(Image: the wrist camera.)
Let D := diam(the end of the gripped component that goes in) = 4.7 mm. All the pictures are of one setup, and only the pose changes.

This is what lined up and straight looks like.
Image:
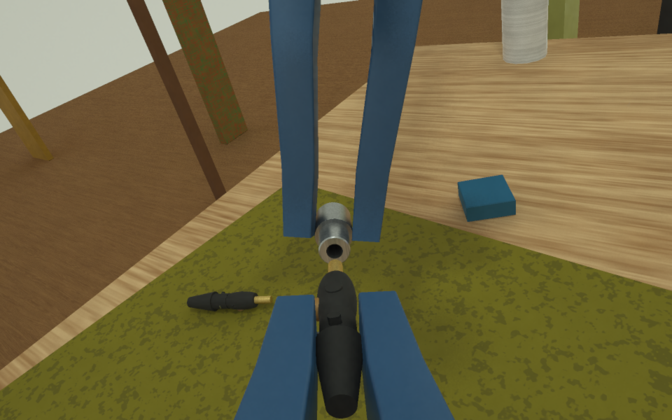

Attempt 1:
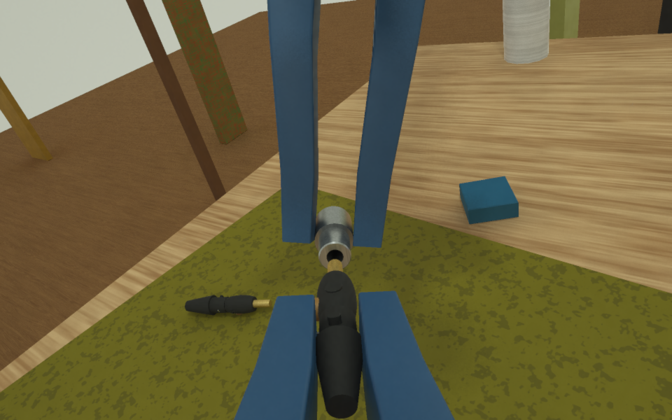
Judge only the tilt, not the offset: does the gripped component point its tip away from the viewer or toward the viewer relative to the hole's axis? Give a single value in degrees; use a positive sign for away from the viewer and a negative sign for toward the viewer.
0

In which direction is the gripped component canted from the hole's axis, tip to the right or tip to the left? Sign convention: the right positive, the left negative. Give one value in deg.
0
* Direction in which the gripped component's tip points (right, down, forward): [-0.03, -0.40, 0.92]

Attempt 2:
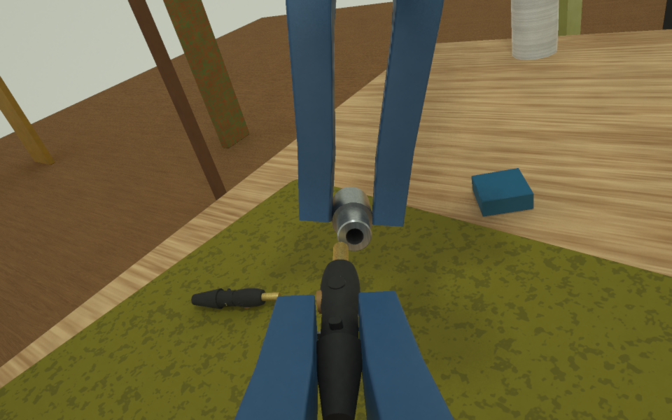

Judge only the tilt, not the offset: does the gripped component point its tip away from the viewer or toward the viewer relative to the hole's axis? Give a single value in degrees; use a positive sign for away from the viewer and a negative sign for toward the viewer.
-12

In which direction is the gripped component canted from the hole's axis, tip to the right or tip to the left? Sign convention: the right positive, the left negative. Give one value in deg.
+3
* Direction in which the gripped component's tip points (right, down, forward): [0.02, -0.58, 0.82]

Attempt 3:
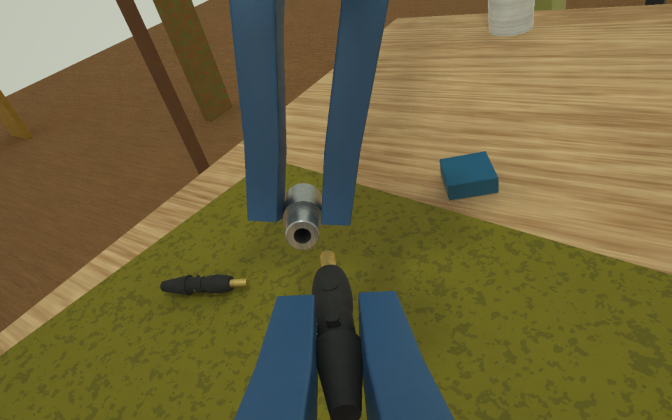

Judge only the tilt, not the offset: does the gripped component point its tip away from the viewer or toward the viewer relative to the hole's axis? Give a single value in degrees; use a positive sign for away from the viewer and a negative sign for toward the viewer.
-3

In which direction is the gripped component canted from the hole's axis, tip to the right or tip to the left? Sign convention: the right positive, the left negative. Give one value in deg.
-2
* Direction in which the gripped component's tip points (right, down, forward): [-0.08, -0.49, 0.87]

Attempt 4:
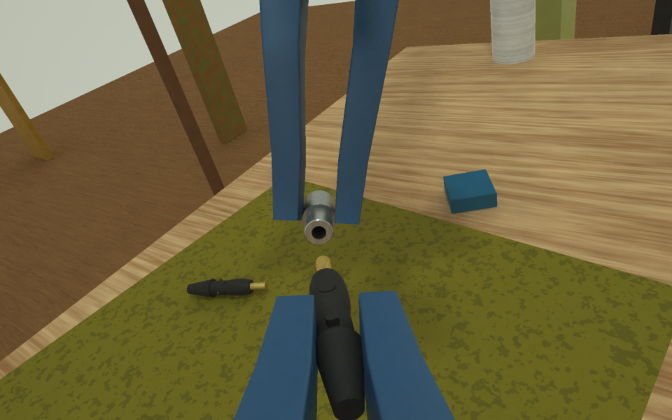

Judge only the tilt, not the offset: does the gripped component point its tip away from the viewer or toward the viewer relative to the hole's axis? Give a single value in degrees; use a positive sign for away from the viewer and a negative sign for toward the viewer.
-3

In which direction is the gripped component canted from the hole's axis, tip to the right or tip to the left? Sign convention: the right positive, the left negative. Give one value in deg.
-6
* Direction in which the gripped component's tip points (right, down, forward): [-0.12, -0.44, 0.89]

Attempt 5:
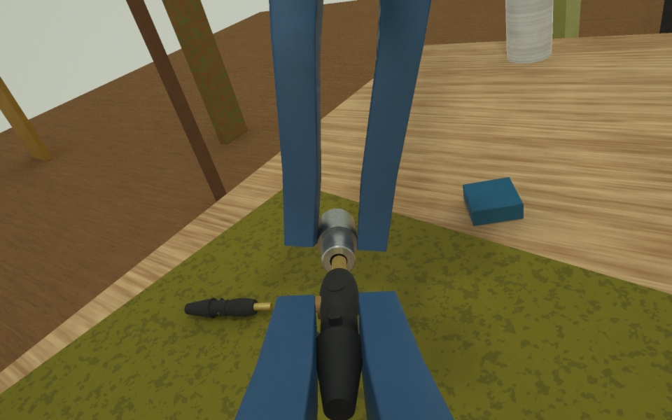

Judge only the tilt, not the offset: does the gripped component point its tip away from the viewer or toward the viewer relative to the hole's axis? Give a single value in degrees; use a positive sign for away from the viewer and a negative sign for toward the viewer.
-2

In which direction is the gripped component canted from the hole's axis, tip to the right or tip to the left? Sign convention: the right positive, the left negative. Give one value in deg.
+2
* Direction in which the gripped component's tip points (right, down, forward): [0.01, -0.43, 0.90]
